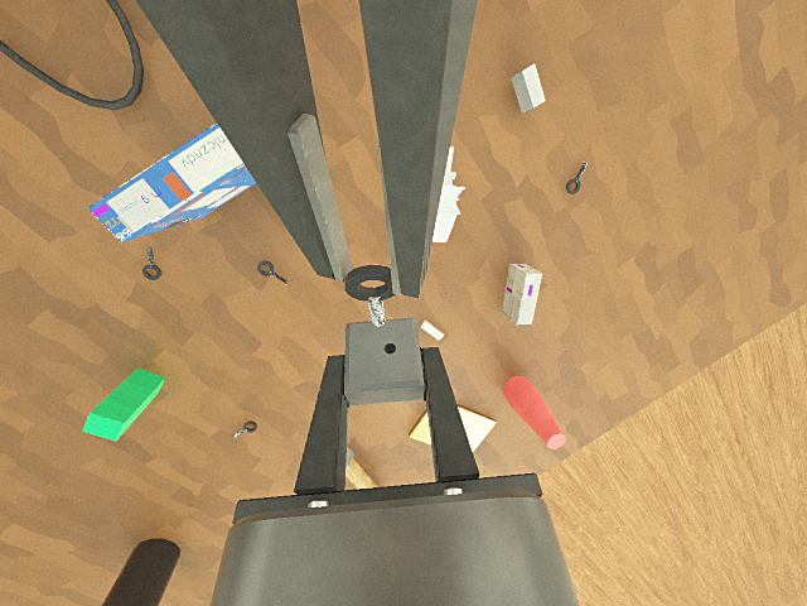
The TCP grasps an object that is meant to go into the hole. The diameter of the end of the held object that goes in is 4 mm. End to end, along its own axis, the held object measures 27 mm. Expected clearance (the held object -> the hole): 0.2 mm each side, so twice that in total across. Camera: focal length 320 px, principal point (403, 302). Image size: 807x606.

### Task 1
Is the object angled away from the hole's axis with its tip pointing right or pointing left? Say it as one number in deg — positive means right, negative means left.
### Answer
-1
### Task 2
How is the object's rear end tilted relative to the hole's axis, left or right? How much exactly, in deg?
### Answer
1° right
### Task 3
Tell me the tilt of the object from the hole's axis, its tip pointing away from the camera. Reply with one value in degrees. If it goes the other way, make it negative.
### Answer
+6
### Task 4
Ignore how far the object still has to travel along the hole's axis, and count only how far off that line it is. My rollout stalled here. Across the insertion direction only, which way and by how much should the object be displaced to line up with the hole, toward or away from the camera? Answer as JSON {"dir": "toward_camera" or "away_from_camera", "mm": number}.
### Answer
{"dir": "away_from_camera", "mm": 2.1}
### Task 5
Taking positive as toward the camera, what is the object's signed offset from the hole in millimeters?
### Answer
+2.1 mm
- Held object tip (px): (378, 320)
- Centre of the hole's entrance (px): (390, 348)
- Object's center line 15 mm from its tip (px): (374, 295)
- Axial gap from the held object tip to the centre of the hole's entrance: 23.7 mm
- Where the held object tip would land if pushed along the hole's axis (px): (384, 354)
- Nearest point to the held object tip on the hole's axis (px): (385, 313)
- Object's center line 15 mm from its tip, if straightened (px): (372, 290)
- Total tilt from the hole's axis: 6°
